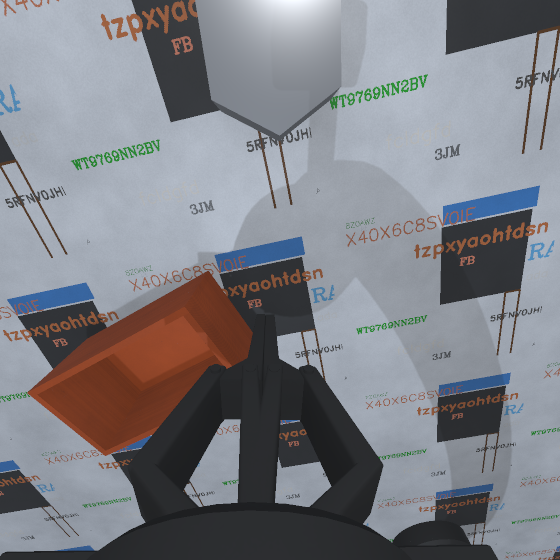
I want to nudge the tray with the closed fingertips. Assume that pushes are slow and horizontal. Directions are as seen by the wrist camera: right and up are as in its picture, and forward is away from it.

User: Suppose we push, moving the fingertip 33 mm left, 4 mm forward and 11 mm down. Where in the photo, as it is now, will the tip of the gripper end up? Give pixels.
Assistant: (214, 346)

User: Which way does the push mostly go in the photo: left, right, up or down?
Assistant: left

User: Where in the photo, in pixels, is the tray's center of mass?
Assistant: (161, 356)

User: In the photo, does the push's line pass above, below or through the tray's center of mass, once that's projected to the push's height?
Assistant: Through it

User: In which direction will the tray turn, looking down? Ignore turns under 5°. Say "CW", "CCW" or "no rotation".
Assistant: no rotation
